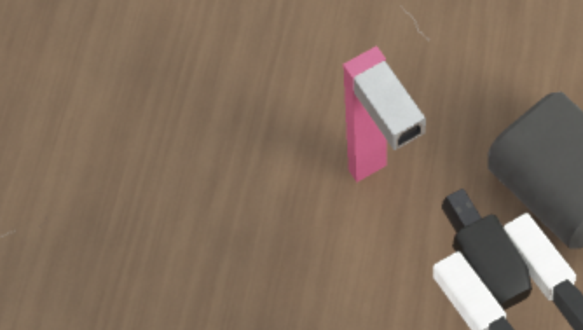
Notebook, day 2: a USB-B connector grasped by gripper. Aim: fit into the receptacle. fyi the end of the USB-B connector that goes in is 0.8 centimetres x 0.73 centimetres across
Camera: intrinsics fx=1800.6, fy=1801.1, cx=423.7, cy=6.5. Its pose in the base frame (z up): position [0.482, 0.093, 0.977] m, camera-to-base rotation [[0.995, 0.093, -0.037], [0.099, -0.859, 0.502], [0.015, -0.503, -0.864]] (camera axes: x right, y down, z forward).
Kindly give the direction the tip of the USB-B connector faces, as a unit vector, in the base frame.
[-0.57, 0.82, 0.03]

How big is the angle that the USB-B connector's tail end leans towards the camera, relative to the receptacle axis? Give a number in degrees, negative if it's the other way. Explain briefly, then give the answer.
Tip at [453, 196]
30 mm back along its center line: [503, 279]
If it were straight, that would be at [508, 275]
The difference has a component of 0.6 px away from the camera
At about 0.96 px/mm, that's 0.6 / 0.96 = 0.6 mm
Its tail end leans asin(0.6 / 30) = 1° that way, so its tip points towards the camera
=> -1

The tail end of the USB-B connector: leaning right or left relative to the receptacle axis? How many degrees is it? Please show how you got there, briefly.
Tip at [453, 196]
30 mm back along its center line: [503, 279]
If it were straight, that would be at [508, 275]
The difference has a component of 6.1 px left
At about 3.39 px/mm, that's 6.1 / 3.39 = 1.8 mm
Its tail end leans asin(1.8 / 30) = 3° that way, so its tip points right
=> 3° left

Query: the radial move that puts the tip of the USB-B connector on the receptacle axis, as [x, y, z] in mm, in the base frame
[0.0, 0.0, -0.1]

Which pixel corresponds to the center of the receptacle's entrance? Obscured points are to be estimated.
[409, 134]

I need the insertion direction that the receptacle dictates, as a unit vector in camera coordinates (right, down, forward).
[-0.54, -0.73, 0.42]

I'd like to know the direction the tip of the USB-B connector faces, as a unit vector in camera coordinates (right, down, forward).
[-0.49, -0.77, 0.40]

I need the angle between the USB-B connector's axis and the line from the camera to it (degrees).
72

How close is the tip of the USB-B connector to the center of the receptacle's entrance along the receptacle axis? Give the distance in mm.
24.8 mm

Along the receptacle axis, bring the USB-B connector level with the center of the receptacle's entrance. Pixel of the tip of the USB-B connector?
[409, 134]

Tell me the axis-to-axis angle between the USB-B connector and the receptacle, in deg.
4
